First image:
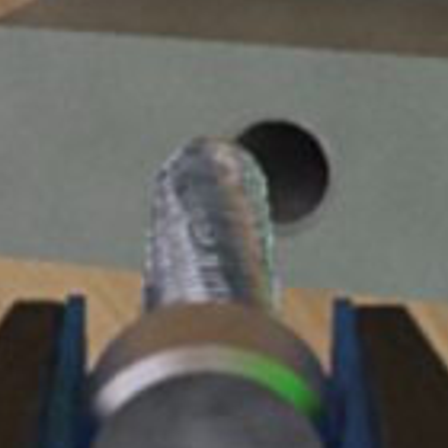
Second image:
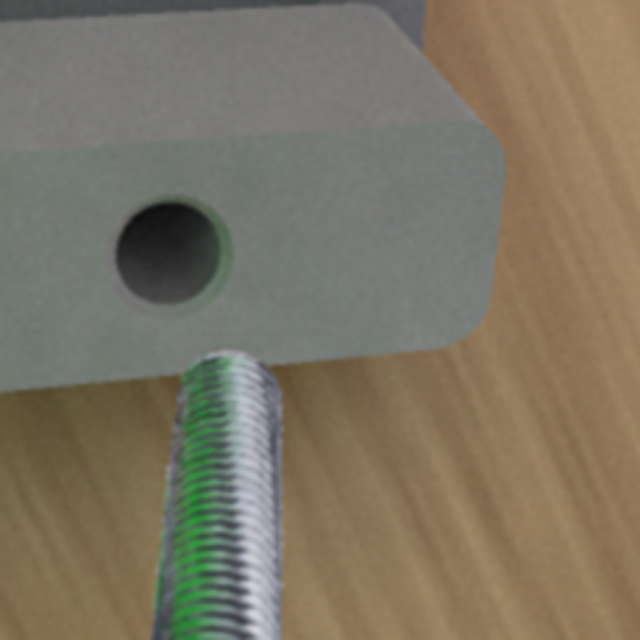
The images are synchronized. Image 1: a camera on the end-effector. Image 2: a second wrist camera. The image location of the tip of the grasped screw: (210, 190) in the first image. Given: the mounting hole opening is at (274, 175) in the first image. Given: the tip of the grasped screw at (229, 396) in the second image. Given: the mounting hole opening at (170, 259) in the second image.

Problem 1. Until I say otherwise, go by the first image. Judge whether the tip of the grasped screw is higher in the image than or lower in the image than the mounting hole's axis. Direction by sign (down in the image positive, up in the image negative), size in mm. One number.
-4.1
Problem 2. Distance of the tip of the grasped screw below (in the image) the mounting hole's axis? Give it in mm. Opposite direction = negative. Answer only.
-4.1
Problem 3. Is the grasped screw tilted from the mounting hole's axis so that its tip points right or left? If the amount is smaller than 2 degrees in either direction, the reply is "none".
left
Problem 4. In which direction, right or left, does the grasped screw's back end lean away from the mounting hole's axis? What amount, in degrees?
right, 13 degrees
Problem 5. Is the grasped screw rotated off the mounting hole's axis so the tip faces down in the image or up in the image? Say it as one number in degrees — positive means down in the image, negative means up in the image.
-1
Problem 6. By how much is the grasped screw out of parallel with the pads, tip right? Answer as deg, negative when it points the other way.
0
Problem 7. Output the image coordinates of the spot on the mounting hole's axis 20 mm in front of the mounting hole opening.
(231, 231)
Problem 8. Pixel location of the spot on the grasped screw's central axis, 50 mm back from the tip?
(207, 418)
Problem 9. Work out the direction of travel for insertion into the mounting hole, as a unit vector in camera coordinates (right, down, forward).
[0.24, -0.38, 0.89]
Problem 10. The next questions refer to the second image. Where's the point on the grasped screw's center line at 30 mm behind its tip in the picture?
(219, 586)
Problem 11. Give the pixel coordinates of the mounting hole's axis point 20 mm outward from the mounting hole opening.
(207, 351)
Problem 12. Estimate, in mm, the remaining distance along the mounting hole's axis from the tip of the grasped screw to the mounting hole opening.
21.3 mm
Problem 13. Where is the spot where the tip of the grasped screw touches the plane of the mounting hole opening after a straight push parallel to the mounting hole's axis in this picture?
(188, 295)
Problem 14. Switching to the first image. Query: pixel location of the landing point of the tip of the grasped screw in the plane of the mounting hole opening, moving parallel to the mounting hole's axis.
(259, 134)
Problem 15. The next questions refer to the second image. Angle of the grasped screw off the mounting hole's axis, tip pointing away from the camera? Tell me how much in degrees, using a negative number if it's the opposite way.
4
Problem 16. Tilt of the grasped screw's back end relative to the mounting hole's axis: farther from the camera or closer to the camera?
closer
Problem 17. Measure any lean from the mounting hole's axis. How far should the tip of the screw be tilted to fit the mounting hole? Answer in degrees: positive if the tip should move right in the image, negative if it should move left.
-12°
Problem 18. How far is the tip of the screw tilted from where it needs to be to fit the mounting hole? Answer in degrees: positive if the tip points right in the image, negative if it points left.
+12°
